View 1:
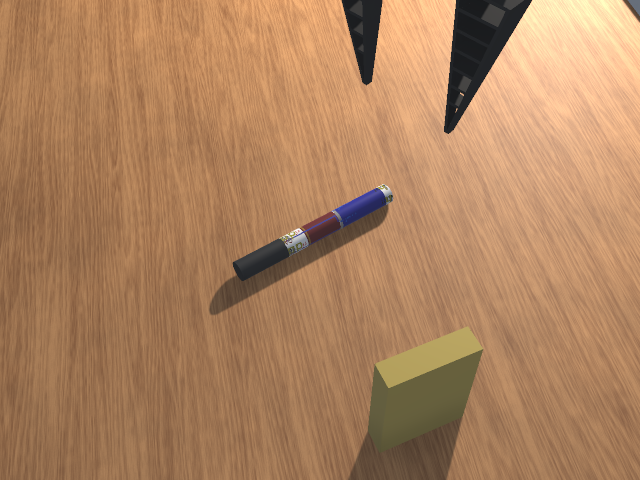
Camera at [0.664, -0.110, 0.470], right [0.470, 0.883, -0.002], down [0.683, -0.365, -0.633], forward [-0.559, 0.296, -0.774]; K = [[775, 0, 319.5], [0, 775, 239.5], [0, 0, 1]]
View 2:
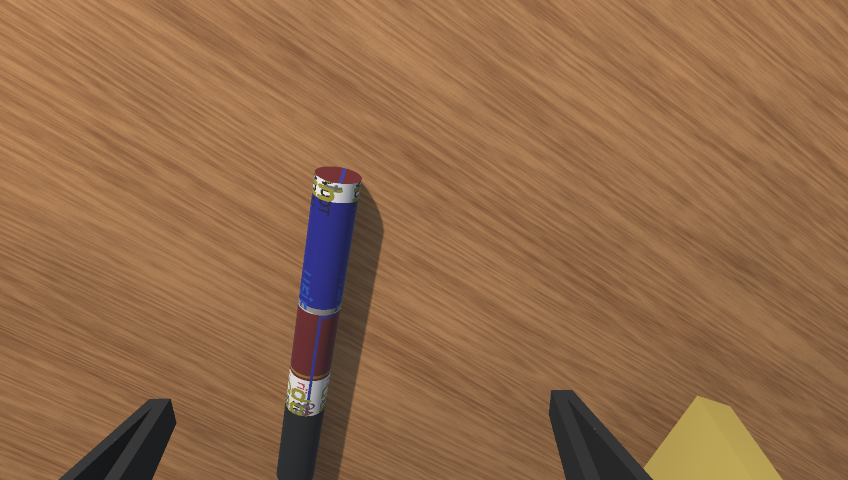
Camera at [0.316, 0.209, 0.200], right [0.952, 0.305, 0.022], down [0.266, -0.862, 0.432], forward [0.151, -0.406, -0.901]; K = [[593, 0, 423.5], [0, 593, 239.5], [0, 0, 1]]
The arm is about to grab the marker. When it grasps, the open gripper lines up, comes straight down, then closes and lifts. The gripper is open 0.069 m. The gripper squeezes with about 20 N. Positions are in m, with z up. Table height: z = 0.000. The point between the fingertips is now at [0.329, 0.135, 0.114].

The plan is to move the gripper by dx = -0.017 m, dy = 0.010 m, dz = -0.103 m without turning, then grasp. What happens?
The fingers miss it, and close on air.
